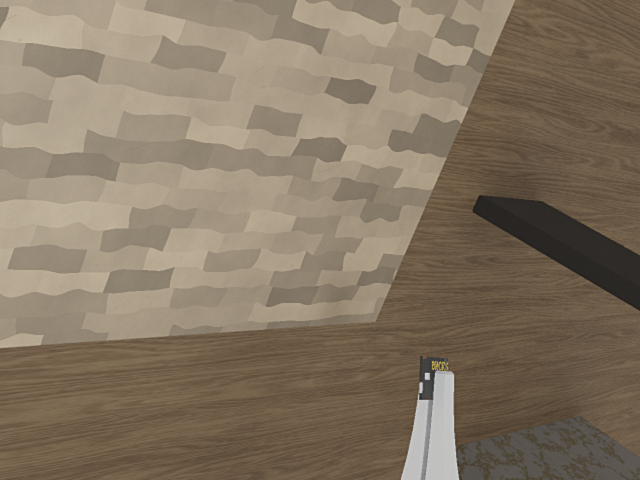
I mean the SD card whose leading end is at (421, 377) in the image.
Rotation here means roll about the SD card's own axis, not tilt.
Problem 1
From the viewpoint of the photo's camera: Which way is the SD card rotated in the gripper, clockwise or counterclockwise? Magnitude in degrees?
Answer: 3° counterclockwise
